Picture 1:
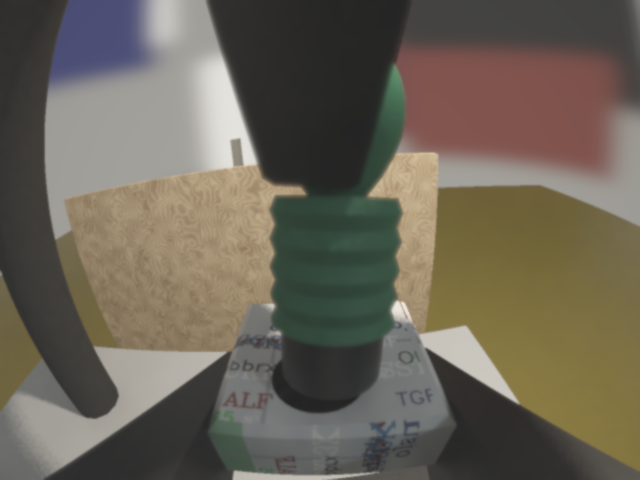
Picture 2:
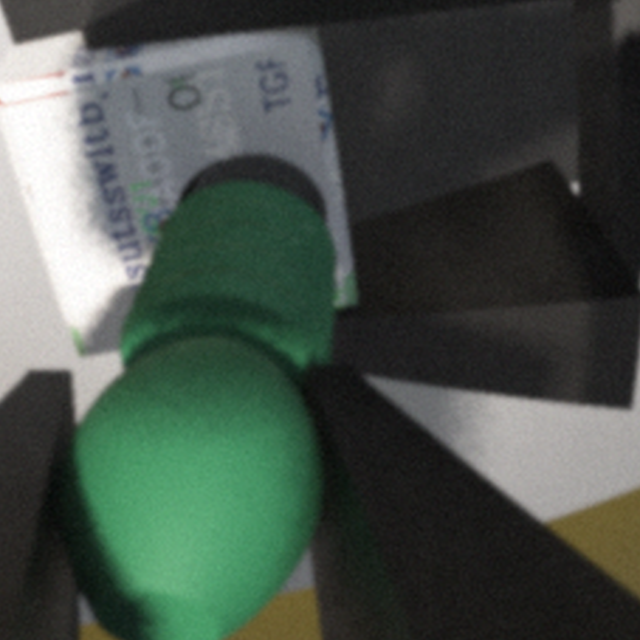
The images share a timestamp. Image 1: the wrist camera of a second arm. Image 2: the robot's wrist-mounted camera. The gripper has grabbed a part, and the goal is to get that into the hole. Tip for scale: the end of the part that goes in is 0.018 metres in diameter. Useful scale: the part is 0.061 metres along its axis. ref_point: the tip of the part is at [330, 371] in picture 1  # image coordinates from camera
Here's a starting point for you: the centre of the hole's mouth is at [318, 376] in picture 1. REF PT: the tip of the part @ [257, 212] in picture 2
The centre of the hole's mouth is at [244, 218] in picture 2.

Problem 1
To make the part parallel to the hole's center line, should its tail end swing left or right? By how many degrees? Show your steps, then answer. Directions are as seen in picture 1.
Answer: Tip at [330, 371]
30 mm back along its center line: [336, 207]
If it were straight, that would be at [332, 214]
The difference has a component of 5.2 px right
At about 6.74 px/mm, that's 5.2 / 6.74 = 0.8 mm
Its tail end leans asin(0.8 / 30) = 2° that way, so its tip points left
Answer: left, 2°

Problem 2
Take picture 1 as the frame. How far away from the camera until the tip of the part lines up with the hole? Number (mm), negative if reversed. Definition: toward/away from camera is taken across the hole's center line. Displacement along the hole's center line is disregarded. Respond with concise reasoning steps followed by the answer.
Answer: Picture 1: tip at [330, 371], hole at [318, 376]
Picture 2: tip at [257, 212], hole at [244, 218]
Let g be the gap along the axis, d the offset away from picture 1's camera, and s the offset to the right in picture 1
s ≈ 2.3 mm
In picture 1 it looks 0.8 mm out along the axis: 0.68 g + 0.73 d - 0.02 s = 0.8
In picture 2 it looks 1.8 mm across the axis (right is positive): -1.0 d + 0.01 s = 1.8
Solving: g = 3.2 mm, d = -1.8 mm
Answer: 1.8

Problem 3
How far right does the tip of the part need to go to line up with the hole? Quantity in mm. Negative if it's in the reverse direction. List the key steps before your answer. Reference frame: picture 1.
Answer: Tip at [330, 371], hole at [318, 376]
Gap along the axis ≈ 3.2 mm
Pushed straight in, it lands at [330, 382]
Its miss has a component of 11.8 px right
Scale that way ≈ 5.15 px/mm
Offset = 11.8 / 5.15 = 2.3 mm
Answer: -2.3

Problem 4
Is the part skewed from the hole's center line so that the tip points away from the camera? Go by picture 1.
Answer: no
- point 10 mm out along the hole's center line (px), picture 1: [318, 338]
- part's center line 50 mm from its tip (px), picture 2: [184, 517]
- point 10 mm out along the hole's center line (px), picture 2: [252, 258]
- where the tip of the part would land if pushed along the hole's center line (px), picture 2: [254, 201]
